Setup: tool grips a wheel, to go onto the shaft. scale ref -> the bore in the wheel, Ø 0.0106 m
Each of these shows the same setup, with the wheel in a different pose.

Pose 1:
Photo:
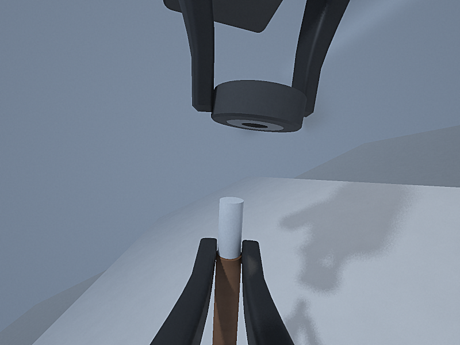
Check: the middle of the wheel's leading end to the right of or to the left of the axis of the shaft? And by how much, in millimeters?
7.5 mm right
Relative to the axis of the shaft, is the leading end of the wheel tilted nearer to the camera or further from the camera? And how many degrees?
0°
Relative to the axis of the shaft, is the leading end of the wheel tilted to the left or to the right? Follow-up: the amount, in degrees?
5° left
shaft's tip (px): [231, 199]
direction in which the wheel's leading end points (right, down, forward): [-0.13, 0.98, 0.13]

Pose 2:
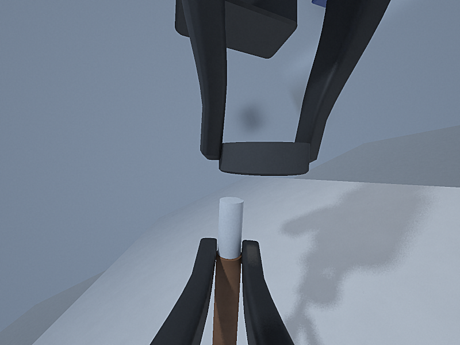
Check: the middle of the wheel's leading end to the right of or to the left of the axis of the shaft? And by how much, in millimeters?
11.5 mm right
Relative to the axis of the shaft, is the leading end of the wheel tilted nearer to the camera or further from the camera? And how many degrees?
0°
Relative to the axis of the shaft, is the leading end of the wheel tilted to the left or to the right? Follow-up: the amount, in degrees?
2° right
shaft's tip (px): [231, 199]
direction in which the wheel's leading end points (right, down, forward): [-0.01, 0.99, 0.11]

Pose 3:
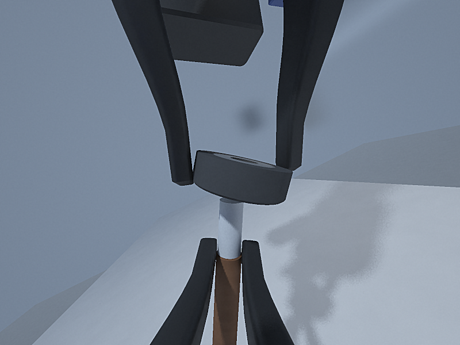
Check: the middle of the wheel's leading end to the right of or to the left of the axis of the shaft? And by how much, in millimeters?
2.2 mm right
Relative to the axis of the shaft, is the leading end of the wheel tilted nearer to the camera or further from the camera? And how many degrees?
2° further
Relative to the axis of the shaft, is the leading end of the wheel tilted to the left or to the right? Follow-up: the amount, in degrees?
9° left
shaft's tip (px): [231, 199]
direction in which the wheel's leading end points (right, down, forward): [-0.21, 0.97, 0.15]

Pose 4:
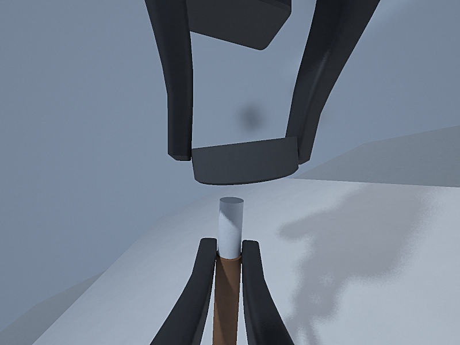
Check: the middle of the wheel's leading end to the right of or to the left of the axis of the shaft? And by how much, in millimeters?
4.6 mm right
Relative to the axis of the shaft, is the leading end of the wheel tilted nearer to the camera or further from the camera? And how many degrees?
3° further
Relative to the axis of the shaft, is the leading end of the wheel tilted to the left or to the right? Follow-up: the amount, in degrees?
9° right
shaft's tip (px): [231, 199]
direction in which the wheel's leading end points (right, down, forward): [0.12, 0.98, 0.15]

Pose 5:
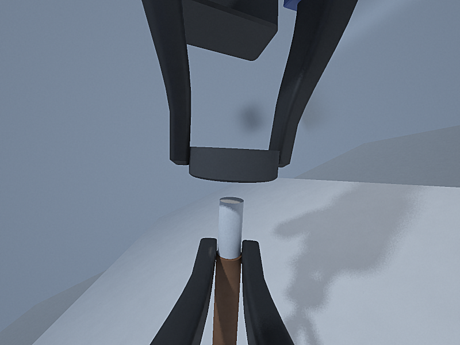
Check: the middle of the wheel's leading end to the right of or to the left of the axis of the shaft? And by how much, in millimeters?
0.0 mm
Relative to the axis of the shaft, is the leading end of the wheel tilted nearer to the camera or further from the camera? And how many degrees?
0°
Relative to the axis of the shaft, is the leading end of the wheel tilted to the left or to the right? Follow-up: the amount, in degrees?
0°
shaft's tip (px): [231, 199]
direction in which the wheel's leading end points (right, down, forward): [-0.05, 0.99, 0.12]

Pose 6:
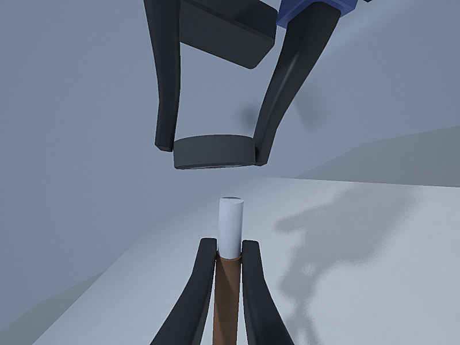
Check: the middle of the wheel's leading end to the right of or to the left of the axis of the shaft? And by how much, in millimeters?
7.4 mm left
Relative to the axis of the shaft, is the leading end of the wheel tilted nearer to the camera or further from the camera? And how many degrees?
7° nearer
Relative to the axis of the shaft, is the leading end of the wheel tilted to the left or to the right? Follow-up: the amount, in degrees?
6° right
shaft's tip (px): [231, 199]
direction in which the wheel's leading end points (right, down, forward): [0.06, 1.00, 0.00]

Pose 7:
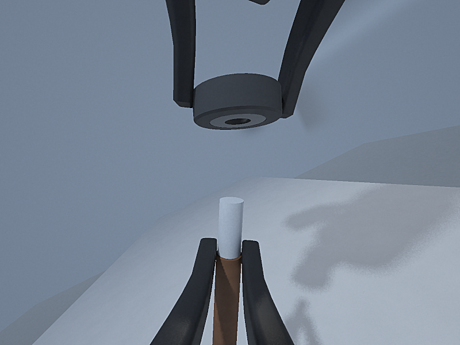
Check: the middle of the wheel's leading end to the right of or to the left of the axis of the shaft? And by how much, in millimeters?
0.8 mm right
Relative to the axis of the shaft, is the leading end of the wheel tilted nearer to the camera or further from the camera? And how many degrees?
4° nearer
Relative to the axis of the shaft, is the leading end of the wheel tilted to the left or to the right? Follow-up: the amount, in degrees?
7° right
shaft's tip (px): [231, 199]
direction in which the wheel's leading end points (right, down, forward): [0.06, 1.00, 0.05]

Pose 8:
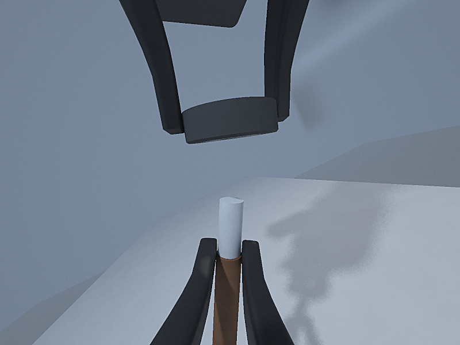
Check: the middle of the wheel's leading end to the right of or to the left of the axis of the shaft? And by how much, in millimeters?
1.0 mm left
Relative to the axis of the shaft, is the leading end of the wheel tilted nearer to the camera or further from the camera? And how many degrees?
3° further
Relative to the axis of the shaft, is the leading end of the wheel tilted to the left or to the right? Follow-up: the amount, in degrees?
11° right
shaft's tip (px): [231, 199]
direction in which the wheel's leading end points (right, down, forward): [0.14, 0.98, 0.16]
